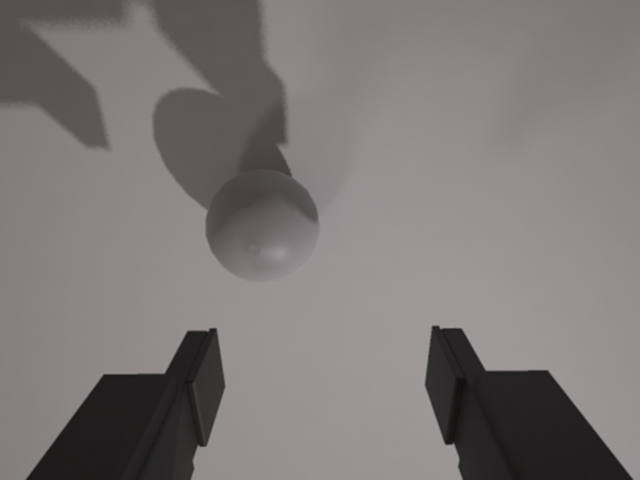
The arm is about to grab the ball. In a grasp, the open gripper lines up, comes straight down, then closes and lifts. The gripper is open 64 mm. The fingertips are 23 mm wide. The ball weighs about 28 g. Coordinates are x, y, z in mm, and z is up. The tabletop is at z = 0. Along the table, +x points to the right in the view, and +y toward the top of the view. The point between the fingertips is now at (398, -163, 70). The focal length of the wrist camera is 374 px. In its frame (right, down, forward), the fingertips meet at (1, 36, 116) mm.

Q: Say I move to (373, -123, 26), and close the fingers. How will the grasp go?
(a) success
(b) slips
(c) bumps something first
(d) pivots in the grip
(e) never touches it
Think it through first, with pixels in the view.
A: Open fingertips: (174, 195) and (344, 193)
Their height above the table: 26 mm
Way in: clear.
The fingers overlap it by 18 mm from their tips.
Width at the pads: 42 mm
Once gripped, the pads press on it about 15° from head-on.
Weight: about 28 g
Center of mass: (263, 226), 12 mm horizontally from the middle of where it's gripped
The pads can hold that.
Answer: a
